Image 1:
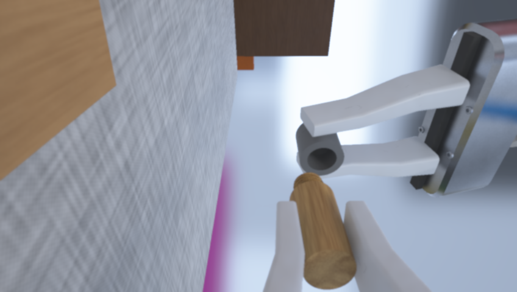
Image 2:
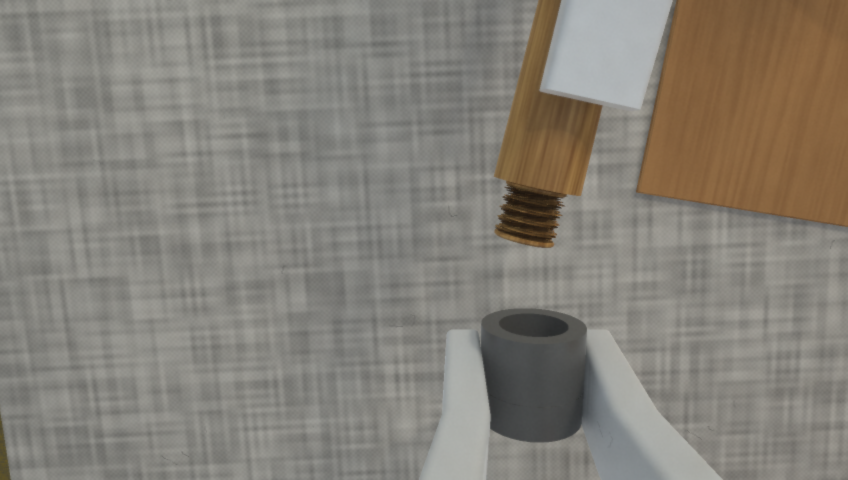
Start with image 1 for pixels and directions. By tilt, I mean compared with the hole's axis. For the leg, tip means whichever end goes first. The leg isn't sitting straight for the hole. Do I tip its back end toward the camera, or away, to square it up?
Away
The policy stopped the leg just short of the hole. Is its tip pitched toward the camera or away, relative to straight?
Its tip is pitched away from the camera.
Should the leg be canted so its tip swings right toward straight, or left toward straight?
Right
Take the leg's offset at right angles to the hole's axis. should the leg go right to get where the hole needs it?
yes
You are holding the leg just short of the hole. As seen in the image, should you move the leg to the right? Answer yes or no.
Yes
